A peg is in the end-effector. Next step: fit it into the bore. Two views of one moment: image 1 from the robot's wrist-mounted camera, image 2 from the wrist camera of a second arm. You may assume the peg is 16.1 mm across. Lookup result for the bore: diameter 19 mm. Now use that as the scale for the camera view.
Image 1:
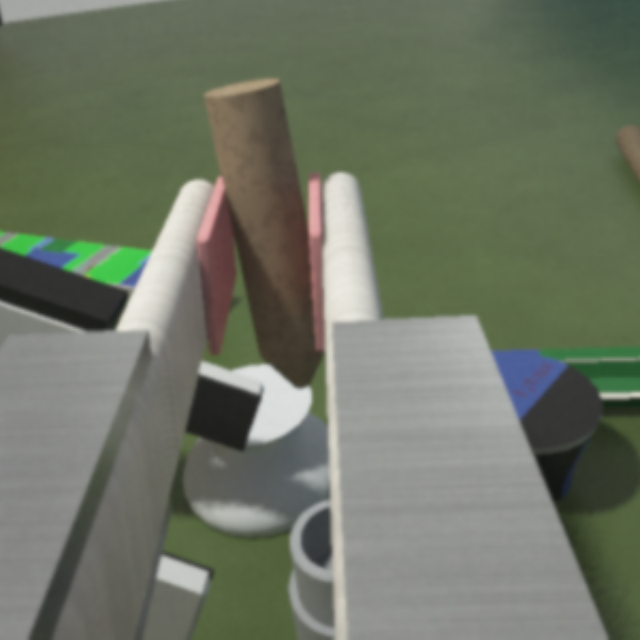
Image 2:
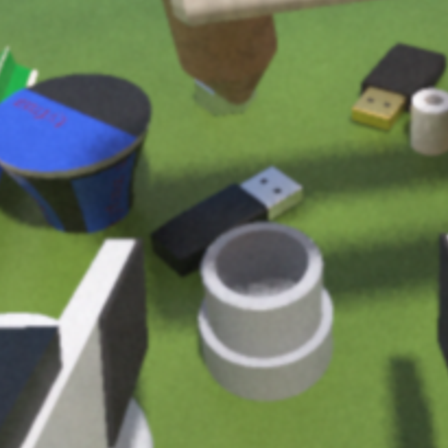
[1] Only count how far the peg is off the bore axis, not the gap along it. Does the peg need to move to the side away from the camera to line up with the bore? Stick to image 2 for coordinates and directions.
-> Yes

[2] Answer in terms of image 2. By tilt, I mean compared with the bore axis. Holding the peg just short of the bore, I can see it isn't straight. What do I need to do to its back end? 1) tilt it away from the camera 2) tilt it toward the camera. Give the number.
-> 1

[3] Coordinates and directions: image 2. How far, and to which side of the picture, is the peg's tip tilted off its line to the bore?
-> 6° to the right

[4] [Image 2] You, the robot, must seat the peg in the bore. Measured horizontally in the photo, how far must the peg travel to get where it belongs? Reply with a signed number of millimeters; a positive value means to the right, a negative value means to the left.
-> +1.6 mm

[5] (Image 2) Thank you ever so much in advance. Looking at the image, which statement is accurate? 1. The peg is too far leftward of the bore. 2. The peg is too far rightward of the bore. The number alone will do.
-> 1
